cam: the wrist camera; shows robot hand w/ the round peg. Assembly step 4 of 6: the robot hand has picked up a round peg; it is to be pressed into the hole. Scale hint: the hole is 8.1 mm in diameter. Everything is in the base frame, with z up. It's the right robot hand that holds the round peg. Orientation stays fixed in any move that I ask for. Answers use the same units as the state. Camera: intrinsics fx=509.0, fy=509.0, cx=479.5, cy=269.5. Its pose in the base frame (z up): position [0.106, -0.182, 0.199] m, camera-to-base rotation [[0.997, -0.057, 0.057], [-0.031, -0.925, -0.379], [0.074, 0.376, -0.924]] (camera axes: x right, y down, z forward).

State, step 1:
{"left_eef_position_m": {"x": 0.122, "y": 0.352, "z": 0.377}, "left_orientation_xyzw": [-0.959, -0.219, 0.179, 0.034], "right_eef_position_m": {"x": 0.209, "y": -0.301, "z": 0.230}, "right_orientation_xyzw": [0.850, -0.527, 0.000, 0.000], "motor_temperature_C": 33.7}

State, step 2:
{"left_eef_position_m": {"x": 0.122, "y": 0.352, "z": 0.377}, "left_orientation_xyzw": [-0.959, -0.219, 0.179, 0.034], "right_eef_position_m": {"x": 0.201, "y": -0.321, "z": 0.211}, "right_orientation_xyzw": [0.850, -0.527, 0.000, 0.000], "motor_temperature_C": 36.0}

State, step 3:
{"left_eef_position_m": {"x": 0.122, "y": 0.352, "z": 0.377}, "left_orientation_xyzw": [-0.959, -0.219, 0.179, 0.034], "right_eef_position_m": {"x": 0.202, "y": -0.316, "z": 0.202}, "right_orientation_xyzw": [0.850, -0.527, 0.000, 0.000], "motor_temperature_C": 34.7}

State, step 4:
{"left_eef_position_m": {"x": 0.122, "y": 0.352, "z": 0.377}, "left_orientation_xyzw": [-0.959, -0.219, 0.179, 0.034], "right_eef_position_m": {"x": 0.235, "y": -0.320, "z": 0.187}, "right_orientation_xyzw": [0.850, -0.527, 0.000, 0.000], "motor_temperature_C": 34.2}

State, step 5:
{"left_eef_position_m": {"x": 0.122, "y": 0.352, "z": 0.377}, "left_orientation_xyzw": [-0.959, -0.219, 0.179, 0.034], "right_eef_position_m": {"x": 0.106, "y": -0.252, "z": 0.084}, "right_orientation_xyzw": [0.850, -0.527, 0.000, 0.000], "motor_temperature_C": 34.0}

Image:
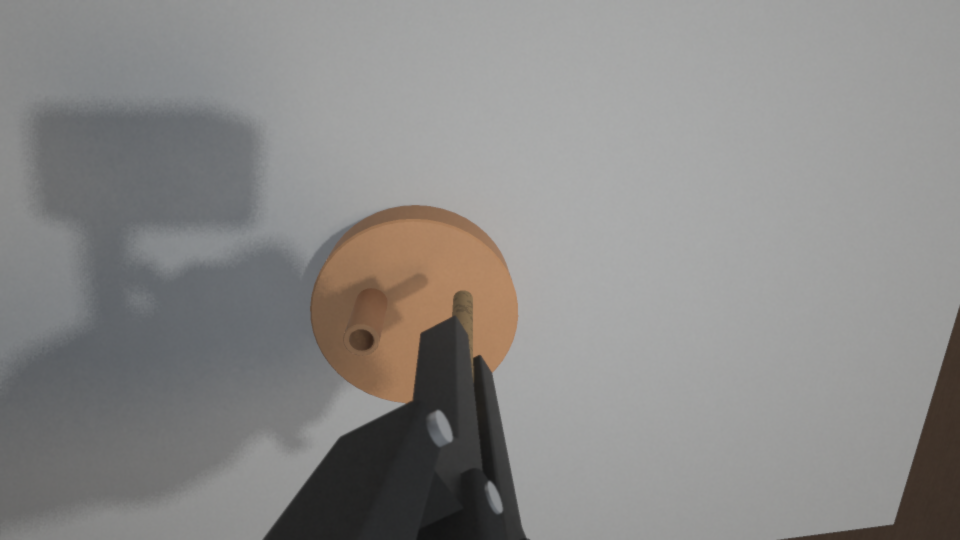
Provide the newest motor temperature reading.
34.0 C
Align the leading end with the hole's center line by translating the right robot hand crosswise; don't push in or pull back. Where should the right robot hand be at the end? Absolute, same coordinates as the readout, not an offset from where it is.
{"x": 0.072, "y": -0.267, "z": 0.084}
